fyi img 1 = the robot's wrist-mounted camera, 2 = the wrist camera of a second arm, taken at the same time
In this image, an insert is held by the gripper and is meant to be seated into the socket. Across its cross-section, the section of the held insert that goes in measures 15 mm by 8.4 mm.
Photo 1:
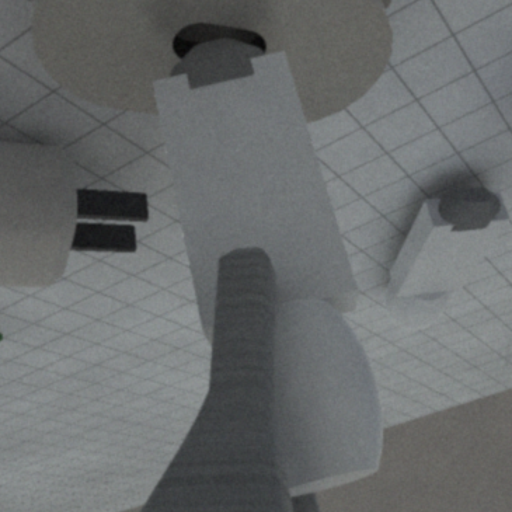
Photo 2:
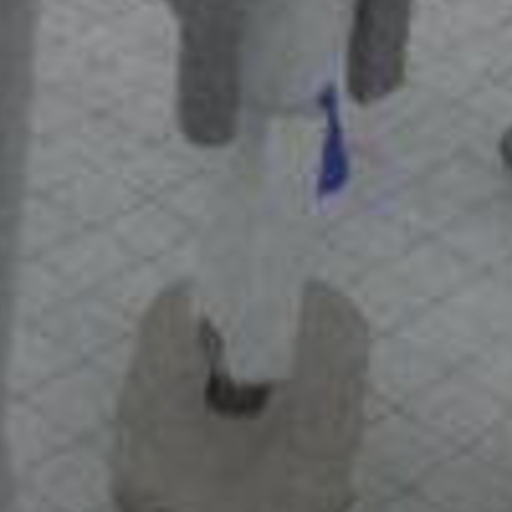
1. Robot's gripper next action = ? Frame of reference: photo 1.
Tilt the insert's back end 4° left and 5° closer to the camera, pivoting on its tip. Turn it 26° clockwise, as seen from its back end. Shift the insert 1.1 mm right and 1.2 mm farther from the camera. Then guide it straight in.

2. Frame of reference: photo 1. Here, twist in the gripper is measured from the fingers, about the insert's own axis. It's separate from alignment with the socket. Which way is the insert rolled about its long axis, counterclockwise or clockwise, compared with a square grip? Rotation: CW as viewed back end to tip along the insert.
Clockwise
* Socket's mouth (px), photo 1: (220, 46)
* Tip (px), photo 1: (213, 49)
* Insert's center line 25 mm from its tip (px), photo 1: (248, 186)
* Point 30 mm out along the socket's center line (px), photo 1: (247, 206)
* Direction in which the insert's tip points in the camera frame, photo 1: [-0.23, -0.87, 0.43]
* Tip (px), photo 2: (233, 381)
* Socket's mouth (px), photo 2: (238, 384)
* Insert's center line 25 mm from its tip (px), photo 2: (253, 221)
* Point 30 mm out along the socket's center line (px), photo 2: (251, 201)
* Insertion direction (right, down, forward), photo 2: [-0.05, 0.83, 0.56]
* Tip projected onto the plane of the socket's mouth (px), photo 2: (232, 390)
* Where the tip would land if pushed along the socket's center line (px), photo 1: (212, 42)

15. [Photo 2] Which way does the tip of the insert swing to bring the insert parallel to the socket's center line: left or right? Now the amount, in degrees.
3° right
